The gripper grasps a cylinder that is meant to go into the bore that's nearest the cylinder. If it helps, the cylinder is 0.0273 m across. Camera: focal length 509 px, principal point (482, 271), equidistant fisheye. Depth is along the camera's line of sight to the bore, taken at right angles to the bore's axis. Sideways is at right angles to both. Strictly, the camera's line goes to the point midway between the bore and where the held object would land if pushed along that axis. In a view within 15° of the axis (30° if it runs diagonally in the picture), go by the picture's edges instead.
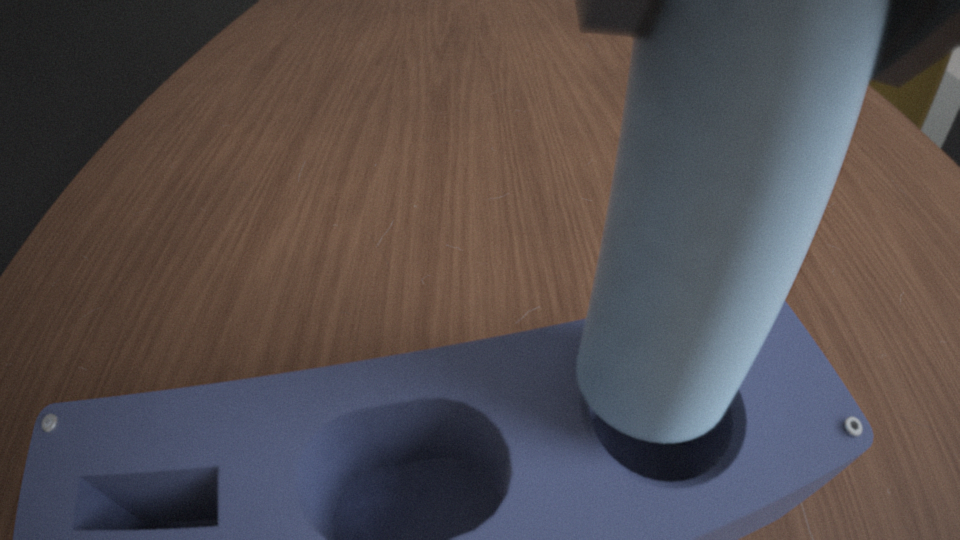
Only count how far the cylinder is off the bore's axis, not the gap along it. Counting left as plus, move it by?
-4.6 mm
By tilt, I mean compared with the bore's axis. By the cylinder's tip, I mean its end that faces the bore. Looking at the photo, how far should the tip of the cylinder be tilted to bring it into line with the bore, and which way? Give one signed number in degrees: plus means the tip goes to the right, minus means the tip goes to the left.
-3°
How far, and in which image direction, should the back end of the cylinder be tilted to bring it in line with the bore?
3° to the right
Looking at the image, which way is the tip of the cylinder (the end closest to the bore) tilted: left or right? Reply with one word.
right
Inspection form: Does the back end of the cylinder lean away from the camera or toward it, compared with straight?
The back end leans 5° away from the camera.
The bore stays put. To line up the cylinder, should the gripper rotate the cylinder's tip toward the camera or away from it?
Rotate the tip 5° away from the camera.
